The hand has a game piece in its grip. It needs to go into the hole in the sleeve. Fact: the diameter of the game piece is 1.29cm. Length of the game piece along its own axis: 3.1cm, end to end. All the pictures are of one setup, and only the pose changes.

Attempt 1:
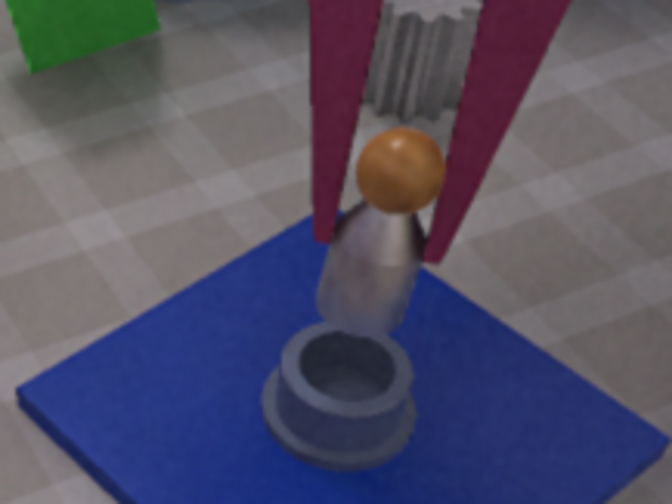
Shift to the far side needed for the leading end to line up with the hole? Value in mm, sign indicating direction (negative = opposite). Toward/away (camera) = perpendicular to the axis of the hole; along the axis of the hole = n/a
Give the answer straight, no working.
0.0
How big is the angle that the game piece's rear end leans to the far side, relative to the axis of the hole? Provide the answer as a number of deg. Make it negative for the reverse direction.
3
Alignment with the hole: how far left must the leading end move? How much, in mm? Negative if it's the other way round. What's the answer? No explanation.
-0.1
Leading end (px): (358, 309)
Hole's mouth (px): (347, 365)
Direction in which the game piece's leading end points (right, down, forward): [-0.05, 0.69, 0.72]

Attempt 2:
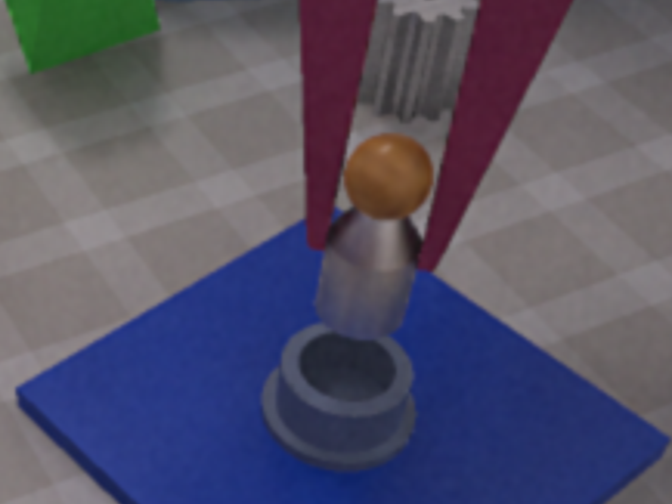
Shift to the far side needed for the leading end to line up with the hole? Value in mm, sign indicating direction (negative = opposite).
0.0
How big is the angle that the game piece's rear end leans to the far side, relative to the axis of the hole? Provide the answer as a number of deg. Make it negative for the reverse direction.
0
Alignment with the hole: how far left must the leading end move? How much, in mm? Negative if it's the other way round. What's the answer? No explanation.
0.0
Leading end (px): (359, 310)
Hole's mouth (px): (347, 365)
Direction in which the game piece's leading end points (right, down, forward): [0.02, 0.67, 0.75]

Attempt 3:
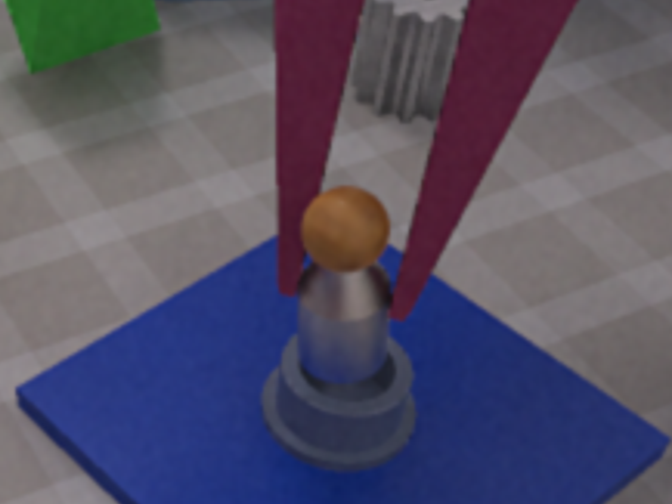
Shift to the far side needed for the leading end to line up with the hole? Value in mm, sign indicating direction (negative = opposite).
4.4
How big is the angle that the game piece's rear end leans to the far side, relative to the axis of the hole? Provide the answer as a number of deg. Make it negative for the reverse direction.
-4
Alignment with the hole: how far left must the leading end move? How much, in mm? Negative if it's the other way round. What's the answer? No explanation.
-1.2
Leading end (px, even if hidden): (341, 351)
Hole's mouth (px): (347, 365)
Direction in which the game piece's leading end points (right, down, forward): [0.15, 0.63, 0.76]

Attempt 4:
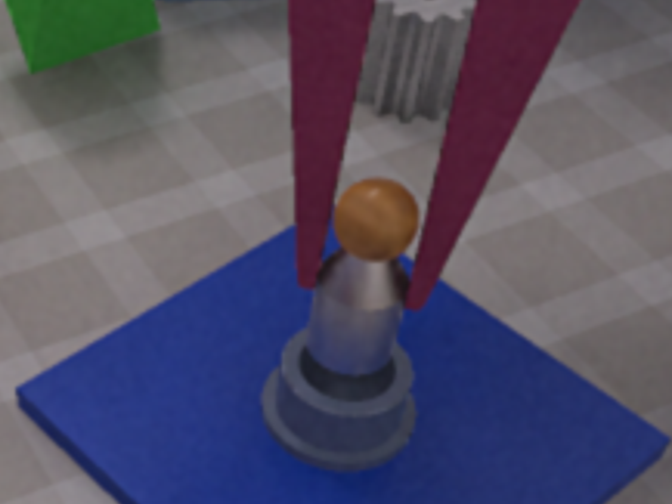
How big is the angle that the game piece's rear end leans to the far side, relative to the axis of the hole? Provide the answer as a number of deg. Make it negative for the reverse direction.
0
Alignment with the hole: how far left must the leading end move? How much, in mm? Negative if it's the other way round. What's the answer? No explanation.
-0.4
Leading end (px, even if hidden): (348, 345)
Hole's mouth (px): (347, 365)
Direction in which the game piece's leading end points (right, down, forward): [0.02, 0.67, 0.75]

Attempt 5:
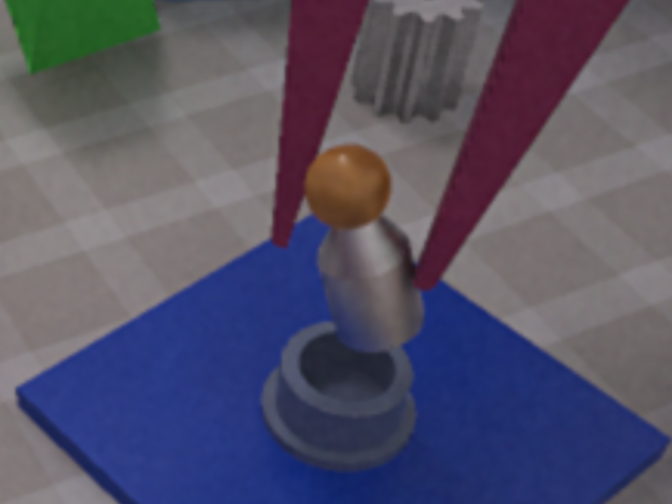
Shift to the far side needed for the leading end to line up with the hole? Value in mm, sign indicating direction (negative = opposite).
0.3
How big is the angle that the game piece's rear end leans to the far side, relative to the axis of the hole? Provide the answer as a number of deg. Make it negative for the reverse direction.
1
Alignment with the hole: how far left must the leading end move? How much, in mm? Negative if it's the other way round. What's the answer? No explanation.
3.4
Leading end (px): (380, 324)
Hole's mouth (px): (347, 365)
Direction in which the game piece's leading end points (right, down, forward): [0.33, 0.72, 0.62]

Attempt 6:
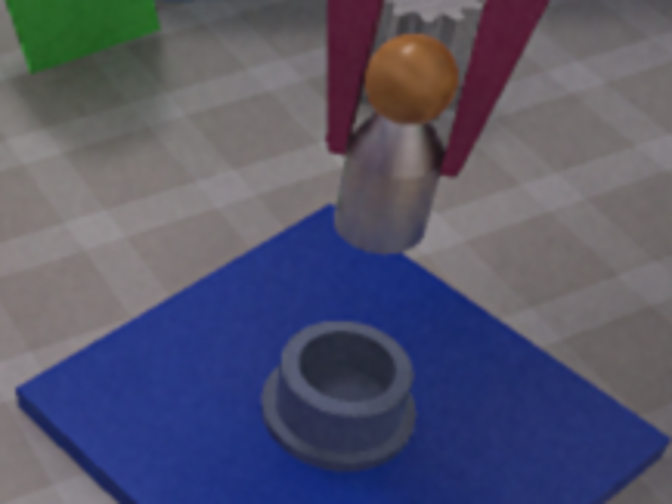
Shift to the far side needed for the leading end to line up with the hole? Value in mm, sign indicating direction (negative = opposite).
-5.9
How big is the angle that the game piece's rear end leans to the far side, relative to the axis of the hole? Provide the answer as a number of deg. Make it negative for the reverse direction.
0
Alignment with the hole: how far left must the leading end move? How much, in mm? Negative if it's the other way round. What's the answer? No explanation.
0.2
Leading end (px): (379, 226)
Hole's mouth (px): (347, 365)
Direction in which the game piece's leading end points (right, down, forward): [0.02, 0.67, 0.75]
